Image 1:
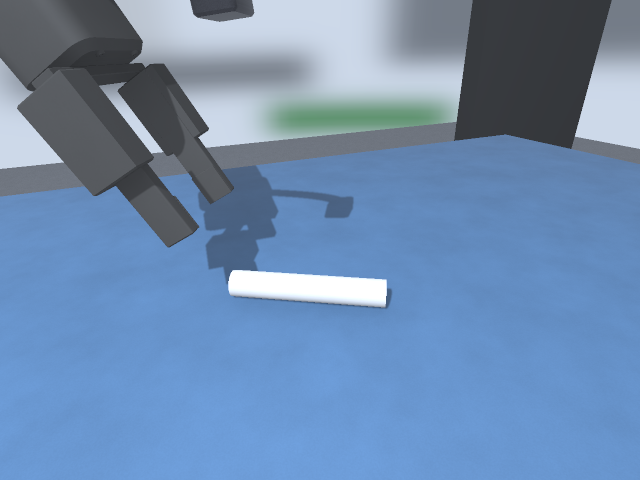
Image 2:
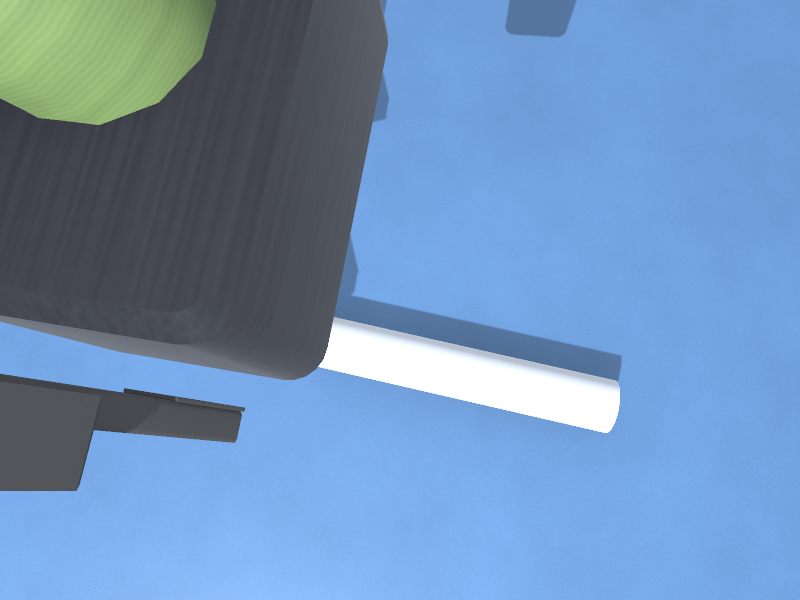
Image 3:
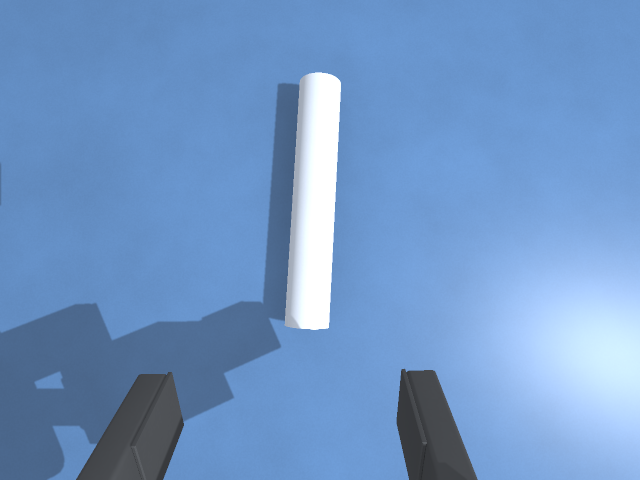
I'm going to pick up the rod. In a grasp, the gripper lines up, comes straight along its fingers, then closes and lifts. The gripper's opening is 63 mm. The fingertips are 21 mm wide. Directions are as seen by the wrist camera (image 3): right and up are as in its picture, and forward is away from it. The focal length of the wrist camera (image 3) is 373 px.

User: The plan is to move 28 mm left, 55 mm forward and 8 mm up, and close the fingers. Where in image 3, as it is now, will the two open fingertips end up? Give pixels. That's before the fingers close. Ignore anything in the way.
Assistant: (162, 325) and (307, 323)

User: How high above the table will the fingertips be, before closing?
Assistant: 8 mm

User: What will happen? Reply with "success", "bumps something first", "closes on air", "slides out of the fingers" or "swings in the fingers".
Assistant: bumps something first
